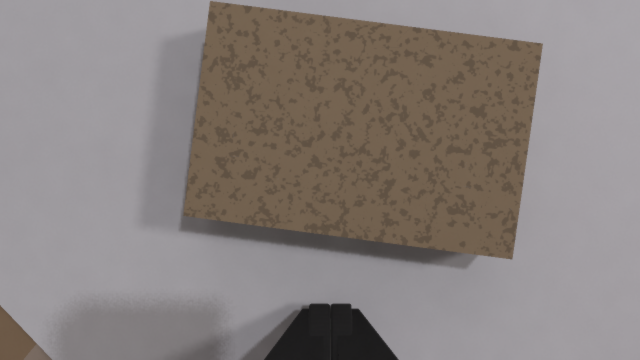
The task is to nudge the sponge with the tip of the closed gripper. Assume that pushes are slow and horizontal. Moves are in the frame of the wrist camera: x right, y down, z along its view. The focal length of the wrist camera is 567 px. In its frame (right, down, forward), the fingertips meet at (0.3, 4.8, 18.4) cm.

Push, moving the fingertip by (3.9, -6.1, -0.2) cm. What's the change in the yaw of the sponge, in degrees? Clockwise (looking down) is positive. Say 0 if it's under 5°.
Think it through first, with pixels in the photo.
The push goes from (330, 327) to (453, 138).
In the photo, it goes mostly up.
The center of mass is at (359, 133).
The push's line passes right of the center of mass.
Pushing up, right of the center of mass, turns it counterclockwise.
Answer: -37
